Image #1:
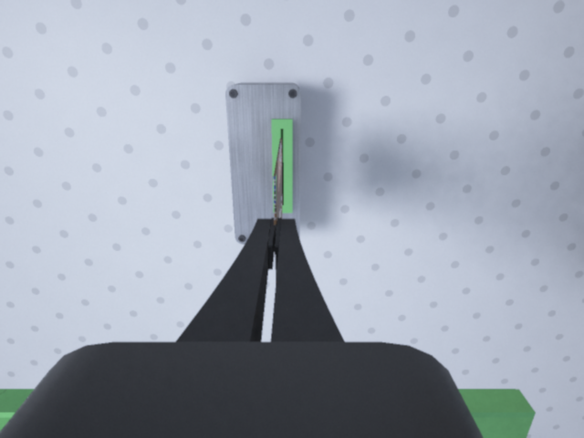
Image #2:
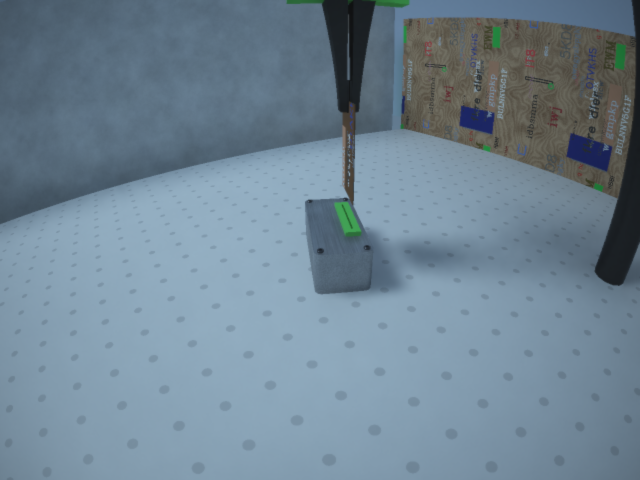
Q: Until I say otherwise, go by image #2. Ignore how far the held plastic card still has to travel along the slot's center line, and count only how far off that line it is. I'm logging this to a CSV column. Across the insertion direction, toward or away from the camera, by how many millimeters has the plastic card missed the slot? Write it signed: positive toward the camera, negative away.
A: 1.6
